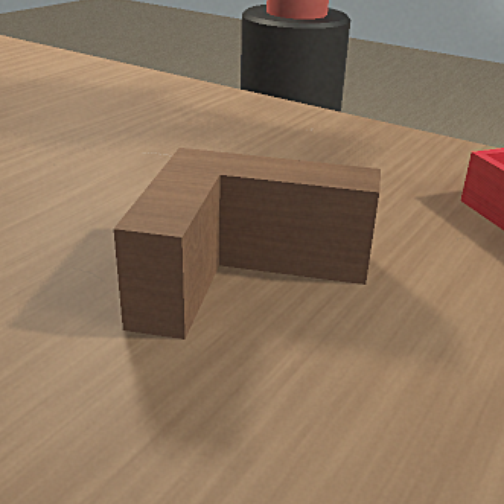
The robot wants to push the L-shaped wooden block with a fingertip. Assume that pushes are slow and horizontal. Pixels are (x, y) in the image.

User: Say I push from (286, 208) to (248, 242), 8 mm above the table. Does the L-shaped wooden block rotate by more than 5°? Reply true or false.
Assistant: false
